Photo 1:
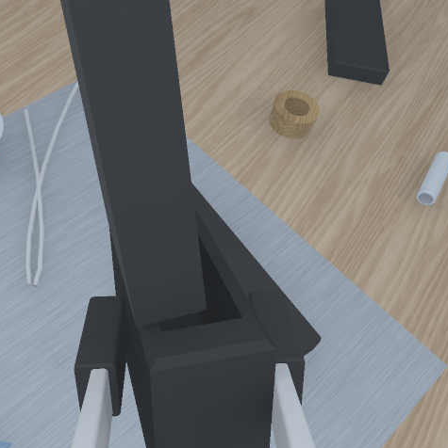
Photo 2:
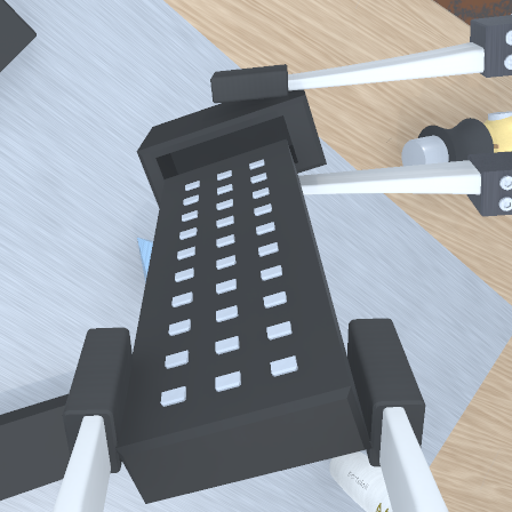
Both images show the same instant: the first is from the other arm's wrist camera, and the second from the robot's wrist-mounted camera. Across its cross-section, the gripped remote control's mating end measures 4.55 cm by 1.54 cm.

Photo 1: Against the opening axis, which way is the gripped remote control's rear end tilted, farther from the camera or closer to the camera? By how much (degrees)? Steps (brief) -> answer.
If it were straight, the gripped remote control would be seen about 57° from end-on
It's seen about 55° from end-on
Its rear end leans 57 - 55 = 2° closer to the camera, so its tip points farther from the camera
=> Closer, 2 degrees

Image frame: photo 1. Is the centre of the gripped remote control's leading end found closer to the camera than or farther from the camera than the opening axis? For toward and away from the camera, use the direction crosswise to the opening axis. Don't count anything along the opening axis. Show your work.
Photo 1: tip at (151, 263), opening at (176, 264)
Photo 2: tip at (231, 177), opening at (226, 160)
Let g be the gap along the axis, d the offset away from photo 1's camera, and s the offset to the right in photo 1
s ≈ -6.1 mm
In photo 1 it looks 0.5 mm out along the axis: 0.84 g + 0.55 d + 0.01 s = 0.5
In photo 2 it looks 2.9 mm across the axis (right is positive): -0.95 d - 0.31 s = 2.9
Solving: g = 1.4 mm, d = -1.1 mm
=> Closer

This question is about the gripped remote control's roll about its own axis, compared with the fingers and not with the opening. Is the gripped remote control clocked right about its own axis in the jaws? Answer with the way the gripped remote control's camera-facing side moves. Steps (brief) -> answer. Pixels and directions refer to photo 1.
Across its tip, its midline runs from (126, 269) to (176, 257)
Square in the fingers, that would run from (126, 265) to (177, 262)
So it's rolled about 17° right
=> Yes

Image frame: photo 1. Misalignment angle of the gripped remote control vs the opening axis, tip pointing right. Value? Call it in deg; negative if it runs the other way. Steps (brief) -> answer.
Tip at (151, 263)
50 mm back along its center line: (116, 62)
If it were straight, that would be at (139, 57)
The difference has a component of 23.5 px left
At about 4.97 px/mm, that's 23.5 / 4.97 = 4.7 mm
Its rear end leans asin(4.7 / 50) = 5° that way, so its tip points right
=> +5
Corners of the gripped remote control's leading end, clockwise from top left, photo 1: (114, 226), (159, 216), (199, 311), (142, 326)
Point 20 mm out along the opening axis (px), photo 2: (223, 176)
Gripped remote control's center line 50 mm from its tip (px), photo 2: (234, 240)
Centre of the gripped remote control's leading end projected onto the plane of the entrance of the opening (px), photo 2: (231, 176)
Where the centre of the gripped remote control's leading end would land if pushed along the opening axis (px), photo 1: (152, 268)

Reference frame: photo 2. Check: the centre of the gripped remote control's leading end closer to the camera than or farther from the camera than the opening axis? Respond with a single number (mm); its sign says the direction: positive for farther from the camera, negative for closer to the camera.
+5.6

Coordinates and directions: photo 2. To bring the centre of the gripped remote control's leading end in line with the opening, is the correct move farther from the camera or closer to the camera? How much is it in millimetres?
Closer, 5.6 mm
